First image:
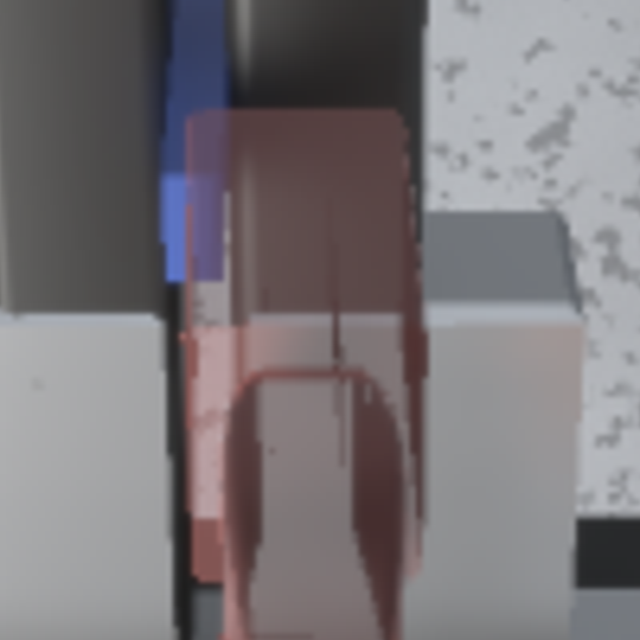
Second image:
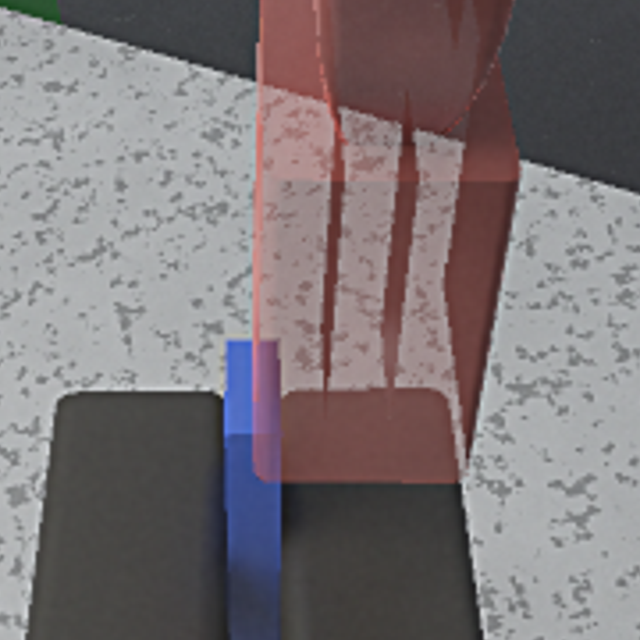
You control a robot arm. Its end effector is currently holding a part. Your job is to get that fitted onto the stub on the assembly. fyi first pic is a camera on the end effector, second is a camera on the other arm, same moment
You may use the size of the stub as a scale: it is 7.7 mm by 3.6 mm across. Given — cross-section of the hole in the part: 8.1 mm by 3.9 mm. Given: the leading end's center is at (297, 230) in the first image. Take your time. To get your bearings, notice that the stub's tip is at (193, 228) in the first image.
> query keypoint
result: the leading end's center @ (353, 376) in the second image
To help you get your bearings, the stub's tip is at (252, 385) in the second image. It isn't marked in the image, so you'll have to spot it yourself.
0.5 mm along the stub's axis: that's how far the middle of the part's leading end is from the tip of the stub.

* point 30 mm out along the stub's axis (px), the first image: (174, 529)
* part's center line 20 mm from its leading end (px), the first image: (305, 411)
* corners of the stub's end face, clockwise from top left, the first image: (161, 174), (220, 174), (223, 280), (166, 280)
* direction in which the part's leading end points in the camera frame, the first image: [-0.05, -0.57, 0.82]
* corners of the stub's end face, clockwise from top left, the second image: (225, 339), (279, 339), (281, 434), (224, 434)
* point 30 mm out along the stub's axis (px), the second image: (249, 9)
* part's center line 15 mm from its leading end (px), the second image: (370, 204)
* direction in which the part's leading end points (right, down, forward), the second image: [-0.03, 0.75, 0.67]
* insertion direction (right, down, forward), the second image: [-0.01, 0.72, 0.69]
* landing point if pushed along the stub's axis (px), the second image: (353, 382)
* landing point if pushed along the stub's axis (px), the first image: (297, 225)
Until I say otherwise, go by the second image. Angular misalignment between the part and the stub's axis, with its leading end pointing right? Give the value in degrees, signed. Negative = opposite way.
-1
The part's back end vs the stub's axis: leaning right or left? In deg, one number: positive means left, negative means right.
-1
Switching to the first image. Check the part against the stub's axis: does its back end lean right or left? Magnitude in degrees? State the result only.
1 degree right
